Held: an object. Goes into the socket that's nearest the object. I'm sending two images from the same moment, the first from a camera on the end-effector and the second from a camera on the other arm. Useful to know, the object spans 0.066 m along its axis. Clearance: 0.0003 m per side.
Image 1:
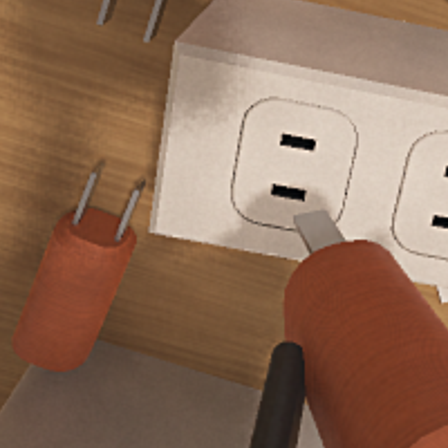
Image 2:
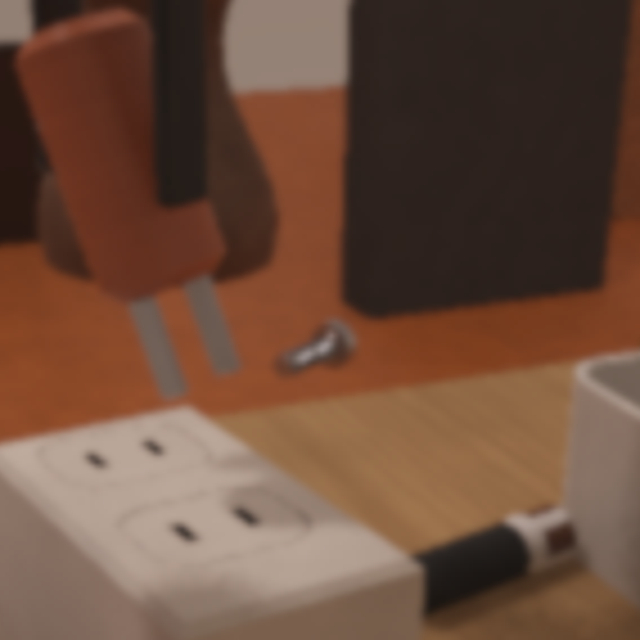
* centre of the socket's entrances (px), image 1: [293, 167]
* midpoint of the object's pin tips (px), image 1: [310, 246]
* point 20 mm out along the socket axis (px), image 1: [277, 219]
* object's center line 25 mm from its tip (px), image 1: [350, 320]
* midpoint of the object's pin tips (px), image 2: [202, 385]
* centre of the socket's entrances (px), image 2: [215, 524]
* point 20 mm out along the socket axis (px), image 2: [215, 422]
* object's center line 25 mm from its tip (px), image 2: [155, 251]
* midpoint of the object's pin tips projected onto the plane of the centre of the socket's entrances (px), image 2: [203, 507]
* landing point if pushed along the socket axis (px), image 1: [324, 180]
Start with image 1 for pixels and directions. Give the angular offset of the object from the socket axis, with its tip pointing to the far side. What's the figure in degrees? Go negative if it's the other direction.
+12
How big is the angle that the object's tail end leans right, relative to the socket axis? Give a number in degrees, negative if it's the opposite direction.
+20
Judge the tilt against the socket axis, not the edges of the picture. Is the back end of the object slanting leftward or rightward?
It slants rightward.
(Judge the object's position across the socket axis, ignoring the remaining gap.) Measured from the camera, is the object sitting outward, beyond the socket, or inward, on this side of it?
Outward
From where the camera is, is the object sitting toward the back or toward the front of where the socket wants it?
back
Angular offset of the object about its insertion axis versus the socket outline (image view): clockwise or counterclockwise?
counterclockwise
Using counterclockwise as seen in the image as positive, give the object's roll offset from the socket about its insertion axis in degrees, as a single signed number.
12
